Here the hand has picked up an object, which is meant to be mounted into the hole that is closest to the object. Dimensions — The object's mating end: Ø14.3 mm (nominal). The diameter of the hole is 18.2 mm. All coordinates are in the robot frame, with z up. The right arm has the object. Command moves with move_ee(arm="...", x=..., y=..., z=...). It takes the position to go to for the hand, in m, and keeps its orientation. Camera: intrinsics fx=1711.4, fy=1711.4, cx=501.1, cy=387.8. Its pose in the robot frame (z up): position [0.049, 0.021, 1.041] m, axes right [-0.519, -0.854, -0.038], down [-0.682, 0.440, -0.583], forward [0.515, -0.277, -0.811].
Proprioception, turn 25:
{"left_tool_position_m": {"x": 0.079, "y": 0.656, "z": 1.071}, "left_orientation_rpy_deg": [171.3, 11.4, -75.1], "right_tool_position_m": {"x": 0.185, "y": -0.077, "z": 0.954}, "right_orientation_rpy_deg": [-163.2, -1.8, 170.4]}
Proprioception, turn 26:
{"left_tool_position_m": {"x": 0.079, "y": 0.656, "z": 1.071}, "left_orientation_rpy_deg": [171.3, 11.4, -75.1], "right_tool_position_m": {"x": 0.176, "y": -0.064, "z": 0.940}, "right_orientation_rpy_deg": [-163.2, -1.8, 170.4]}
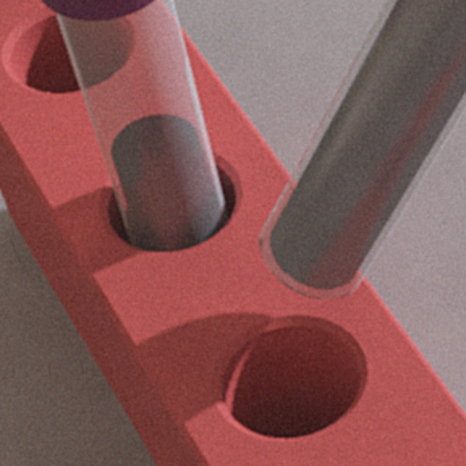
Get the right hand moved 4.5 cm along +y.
move_ee(arm="right", x=0.176, y=-0.019, z=0.940)

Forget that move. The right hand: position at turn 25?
{"x": 0.185, "y": -0.077, "z": 0.954}
